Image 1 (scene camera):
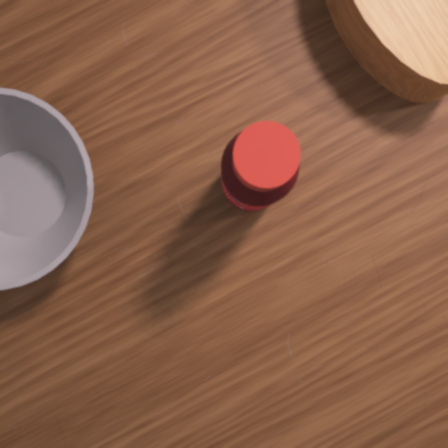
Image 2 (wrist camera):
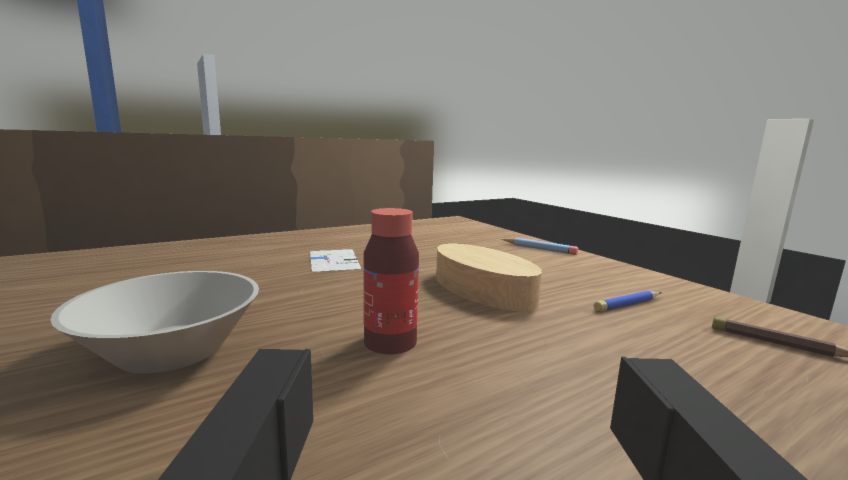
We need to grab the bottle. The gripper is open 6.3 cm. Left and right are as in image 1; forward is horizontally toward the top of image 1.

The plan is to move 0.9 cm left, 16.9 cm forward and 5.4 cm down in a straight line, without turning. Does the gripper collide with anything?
No.
